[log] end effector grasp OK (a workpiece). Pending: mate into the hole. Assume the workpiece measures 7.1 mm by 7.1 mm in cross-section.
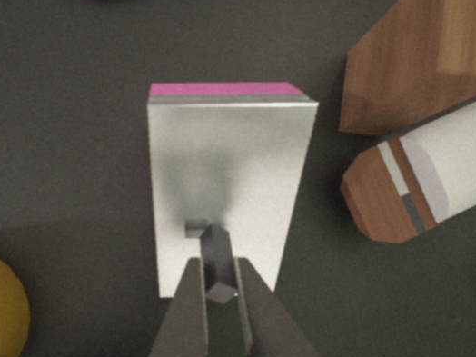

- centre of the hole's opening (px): (197, 229)
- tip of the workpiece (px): (214, 234)
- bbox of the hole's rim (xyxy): [185, 218, 210, 239]
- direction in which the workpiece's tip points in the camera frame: [0.00, -0.67, 0.74]
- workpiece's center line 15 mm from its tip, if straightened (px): (219, 264)
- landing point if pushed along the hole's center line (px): (213, 231)
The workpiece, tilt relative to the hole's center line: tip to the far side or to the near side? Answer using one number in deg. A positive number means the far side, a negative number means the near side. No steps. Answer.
-6
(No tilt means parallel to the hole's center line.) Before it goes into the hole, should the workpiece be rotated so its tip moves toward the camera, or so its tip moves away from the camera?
It should be rotated so its tip moves away from the camera.
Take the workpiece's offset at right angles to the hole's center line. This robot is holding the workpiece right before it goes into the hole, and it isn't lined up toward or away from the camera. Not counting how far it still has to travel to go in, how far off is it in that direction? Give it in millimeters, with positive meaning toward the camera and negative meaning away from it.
-2.0 mm
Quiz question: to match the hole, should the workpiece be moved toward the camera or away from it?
Toward it
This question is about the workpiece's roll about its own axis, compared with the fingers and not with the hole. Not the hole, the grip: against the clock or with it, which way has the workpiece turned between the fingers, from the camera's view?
with
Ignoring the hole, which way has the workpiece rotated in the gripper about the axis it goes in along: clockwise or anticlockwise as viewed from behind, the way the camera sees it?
clockwise
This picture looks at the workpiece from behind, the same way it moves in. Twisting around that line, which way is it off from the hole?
Clockwise.
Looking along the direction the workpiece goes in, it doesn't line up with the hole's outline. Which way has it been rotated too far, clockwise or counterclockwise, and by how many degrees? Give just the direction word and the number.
clockwise 30
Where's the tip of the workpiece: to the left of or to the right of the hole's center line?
right
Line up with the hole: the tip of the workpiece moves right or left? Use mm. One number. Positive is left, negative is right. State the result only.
5.1
